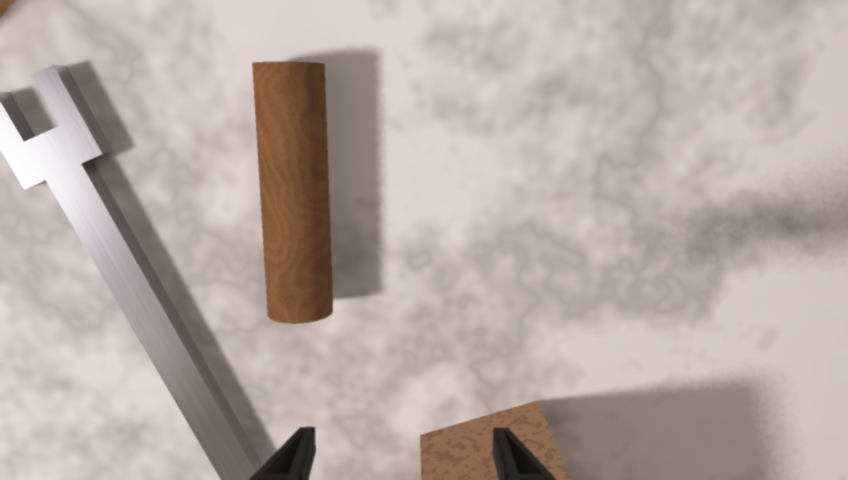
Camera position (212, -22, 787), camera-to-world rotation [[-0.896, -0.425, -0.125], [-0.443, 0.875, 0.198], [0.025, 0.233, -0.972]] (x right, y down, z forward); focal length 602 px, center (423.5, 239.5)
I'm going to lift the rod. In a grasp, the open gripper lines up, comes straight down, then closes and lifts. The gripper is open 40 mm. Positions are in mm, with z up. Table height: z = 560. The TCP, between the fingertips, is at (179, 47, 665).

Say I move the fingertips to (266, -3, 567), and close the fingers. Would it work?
No
